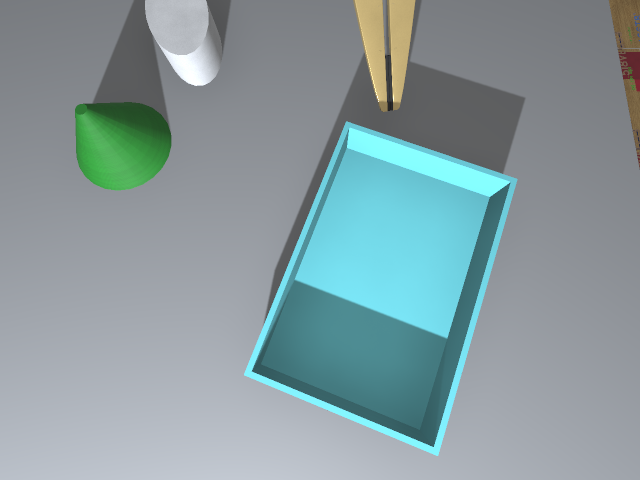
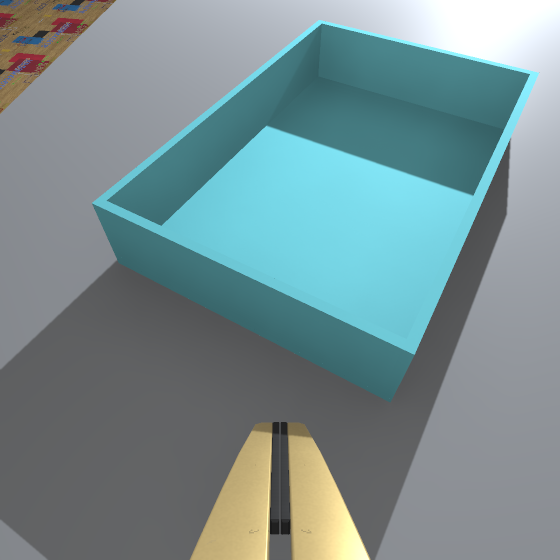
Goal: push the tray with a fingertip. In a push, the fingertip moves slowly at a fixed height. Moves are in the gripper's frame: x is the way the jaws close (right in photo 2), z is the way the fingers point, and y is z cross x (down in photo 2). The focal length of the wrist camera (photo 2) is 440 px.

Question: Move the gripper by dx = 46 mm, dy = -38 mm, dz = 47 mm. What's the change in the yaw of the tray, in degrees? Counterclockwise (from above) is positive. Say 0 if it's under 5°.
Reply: 12
